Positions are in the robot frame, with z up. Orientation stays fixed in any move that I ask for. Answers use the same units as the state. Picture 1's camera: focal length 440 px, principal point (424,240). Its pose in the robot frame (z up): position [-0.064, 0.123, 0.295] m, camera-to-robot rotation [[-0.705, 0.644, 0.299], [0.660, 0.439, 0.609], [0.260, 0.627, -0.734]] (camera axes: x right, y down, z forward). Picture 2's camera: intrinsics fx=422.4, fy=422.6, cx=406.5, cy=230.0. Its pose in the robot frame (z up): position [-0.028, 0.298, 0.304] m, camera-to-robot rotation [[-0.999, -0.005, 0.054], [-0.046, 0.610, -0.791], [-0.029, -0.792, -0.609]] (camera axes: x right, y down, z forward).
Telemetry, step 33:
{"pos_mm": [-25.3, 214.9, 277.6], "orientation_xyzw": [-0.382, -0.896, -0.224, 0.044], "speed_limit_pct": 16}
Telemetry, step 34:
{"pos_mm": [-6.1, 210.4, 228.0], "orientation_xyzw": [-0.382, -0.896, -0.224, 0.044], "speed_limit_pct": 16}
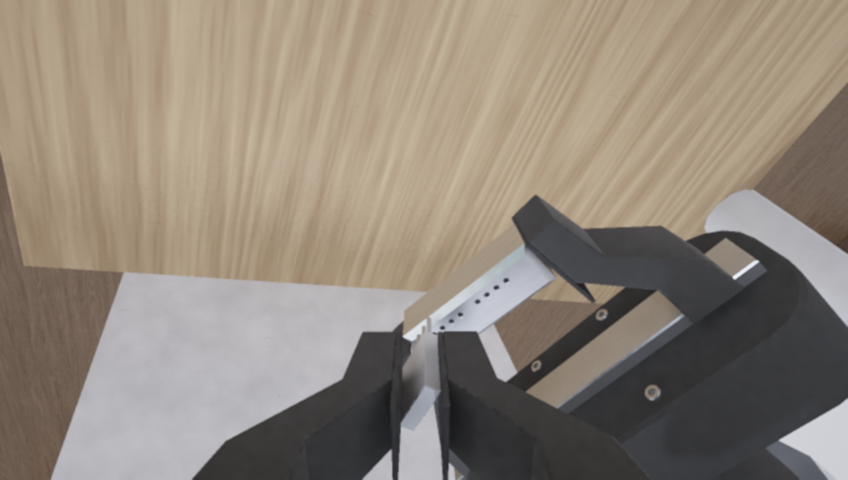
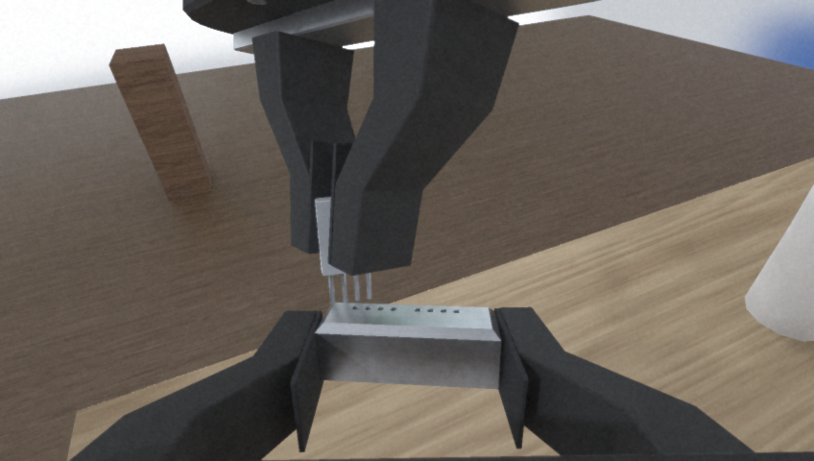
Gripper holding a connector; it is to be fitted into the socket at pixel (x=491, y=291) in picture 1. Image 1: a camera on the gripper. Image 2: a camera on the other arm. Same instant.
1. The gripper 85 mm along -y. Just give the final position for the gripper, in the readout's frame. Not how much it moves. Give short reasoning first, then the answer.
Now at [-6.1, 210.4, 228.0]
Move by [0.0, -85.0, 0.0]
x: -6.1 + 0.0 = -6.1
y: 210.4 - 85.0 = 125.4
z: 228.0 + 0.0 = 228.0
Final answer: [-6.1, 125.4, 228.0]
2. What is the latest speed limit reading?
16%
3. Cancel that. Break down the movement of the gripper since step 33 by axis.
[19.2, -4.5, -49.6]
